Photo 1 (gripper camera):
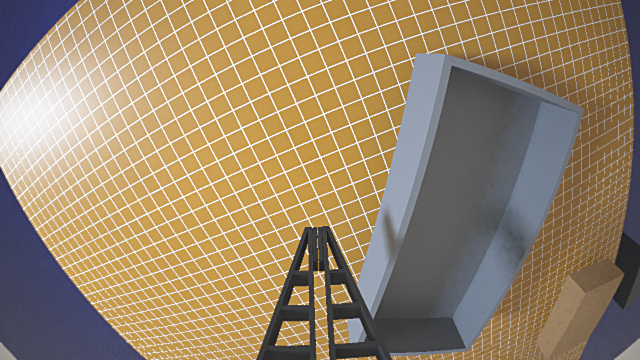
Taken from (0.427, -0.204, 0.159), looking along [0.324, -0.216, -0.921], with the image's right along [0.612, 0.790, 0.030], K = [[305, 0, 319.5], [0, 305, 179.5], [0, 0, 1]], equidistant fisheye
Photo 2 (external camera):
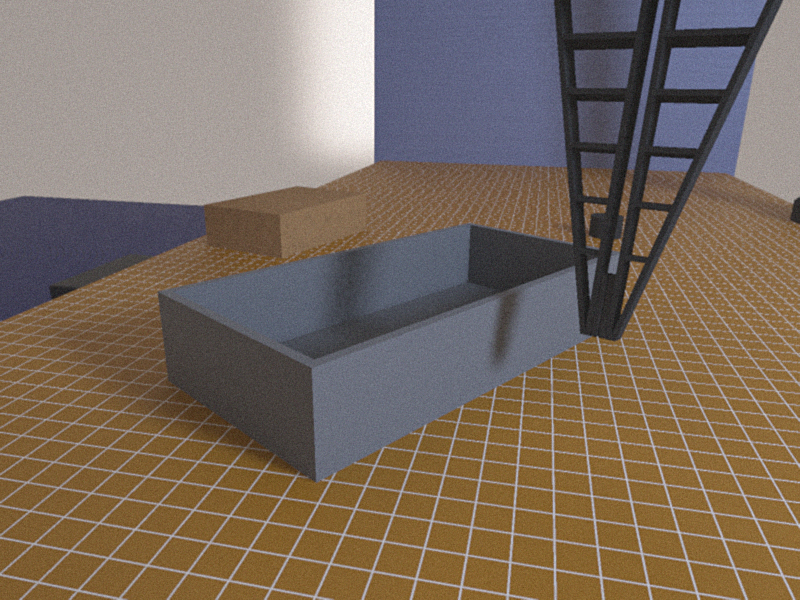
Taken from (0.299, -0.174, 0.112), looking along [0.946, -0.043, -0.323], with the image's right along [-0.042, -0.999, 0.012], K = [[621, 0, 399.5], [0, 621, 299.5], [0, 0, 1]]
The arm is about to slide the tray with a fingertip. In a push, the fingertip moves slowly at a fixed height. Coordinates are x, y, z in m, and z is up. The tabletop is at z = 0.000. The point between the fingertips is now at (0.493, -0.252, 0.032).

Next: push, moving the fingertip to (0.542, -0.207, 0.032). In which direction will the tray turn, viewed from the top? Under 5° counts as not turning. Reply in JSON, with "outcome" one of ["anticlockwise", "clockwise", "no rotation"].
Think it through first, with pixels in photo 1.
The push goes from (317, 232) to (437, 244).
In photo 1, it goes mostly right.
The center of mass is at (453, 229). Projected to the push's height, it's at (466, 247).
The push's line passes through the center of mass.
Pushing right, through the center of mass, slides it with almost no turn.
Answer: {"outcome": "no rotation"}
